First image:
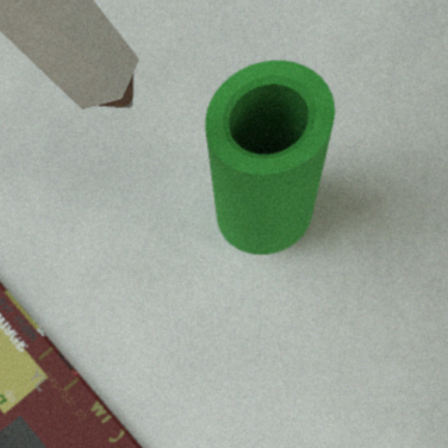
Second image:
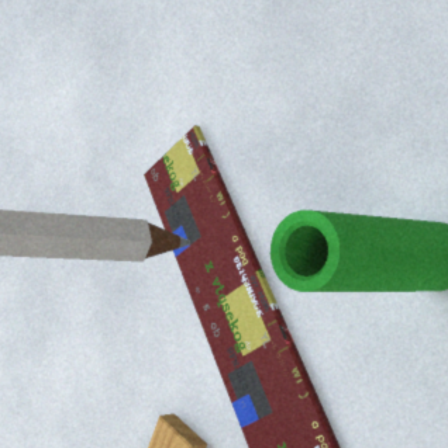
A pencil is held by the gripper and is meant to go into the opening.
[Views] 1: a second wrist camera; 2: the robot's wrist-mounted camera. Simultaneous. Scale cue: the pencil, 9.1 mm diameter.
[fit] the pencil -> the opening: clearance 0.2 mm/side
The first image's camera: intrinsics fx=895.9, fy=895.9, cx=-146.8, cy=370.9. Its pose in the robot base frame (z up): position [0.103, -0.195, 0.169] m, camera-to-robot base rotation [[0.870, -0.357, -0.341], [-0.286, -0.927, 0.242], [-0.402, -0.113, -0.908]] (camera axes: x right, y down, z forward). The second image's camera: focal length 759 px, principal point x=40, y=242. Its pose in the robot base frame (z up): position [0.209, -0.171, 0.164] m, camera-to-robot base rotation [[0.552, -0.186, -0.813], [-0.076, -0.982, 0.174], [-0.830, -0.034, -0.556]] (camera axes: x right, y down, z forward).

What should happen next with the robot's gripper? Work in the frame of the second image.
Swing the pencil's rear end 10° closer to the camera, pivoting on its leading end. Shift the pencil 0.5 mm down in the image and 15.8 mm closer to the camera. Then push it straight in.
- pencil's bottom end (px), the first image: x=129, y=104
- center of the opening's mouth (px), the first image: x=268, y=117
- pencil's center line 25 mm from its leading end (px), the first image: x=52, y=20
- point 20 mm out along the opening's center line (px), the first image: x=271, y=49
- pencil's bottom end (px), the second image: x=189, y=242
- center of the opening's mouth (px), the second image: x=303, y=250
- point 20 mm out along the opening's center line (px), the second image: x=228, y=247
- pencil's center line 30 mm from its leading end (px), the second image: x=47, y=234
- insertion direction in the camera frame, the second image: [0.83, 0.03, 0.56]
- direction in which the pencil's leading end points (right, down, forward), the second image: [0.92, 0.05, 0.40]
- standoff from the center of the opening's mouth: 13.7 mm
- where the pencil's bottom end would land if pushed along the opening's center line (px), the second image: x=237, y=245
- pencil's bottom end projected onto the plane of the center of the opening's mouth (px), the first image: x=141, y=143
